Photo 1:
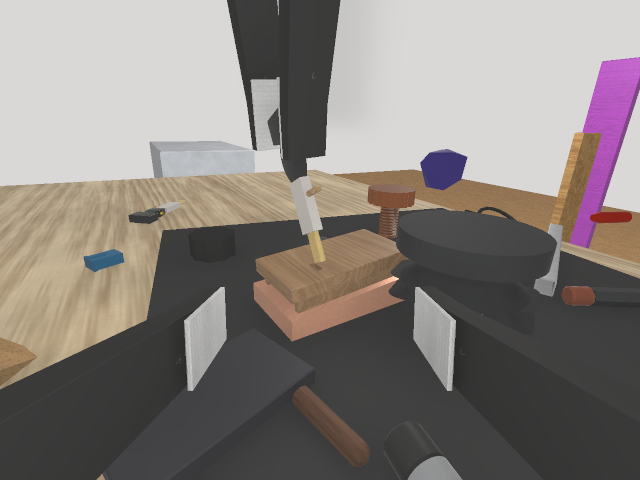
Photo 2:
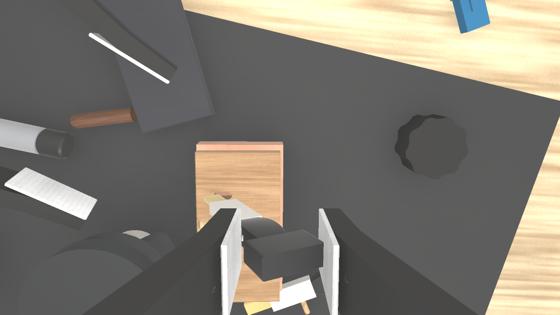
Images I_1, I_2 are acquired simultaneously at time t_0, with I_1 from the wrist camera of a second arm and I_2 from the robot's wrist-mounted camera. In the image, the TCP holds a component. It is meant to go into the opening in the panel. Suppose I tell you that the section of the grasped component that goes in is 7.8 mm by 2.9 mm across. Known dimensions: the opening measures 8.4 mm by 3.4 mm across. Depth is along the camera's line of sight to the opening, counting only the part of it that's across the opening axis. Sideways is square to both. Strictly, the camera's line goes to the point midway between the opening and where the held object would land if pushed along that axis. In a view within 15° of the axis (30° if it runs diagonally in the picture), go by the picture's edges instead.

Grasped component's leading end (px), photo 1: (320, 261)
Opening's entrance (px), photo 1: (315, 266)
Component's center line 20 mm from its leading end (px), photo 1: (309, 220)
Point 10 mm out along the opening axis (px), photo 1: (315, 247)
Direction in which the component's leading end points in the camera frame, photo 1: [0.25, 0.97, -0.02]
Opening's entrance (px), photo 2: (222, 195)
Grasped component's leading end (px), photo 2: (212, 198)
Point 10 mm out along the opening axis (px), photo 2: (220, 201)
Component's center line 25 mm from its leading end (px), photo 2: (232, 213)
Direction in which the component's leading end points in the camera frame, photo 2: [-0.48, -0.14, 0.87]
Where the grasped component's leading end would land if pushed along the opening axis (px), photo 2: (213, 195)
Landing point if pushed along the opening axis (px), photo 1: (320, 270)
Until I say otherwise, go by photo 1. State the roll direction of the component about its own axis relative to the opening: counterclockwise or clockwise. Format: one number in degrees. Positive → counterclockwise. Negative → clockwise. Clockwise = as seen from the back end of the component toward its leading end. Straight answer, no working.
0
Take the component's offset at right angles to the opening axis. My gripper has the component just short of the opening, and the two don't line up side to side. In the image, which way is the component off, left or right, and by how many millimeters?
Right, 2.2 mm
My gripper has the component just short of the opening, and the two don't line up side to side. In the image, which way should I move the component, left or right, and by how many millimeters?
Left, 2.2 mm
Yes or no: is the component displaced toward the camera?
Yes
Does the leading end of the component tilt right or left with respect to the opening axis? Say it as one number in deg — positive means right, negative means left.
12
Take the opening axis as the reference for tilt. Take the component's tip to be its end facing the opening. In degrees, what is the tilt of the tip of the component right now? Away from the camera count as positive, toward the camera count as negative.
-23°
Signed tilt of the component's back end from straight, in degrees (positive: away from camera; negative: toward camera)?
+23°
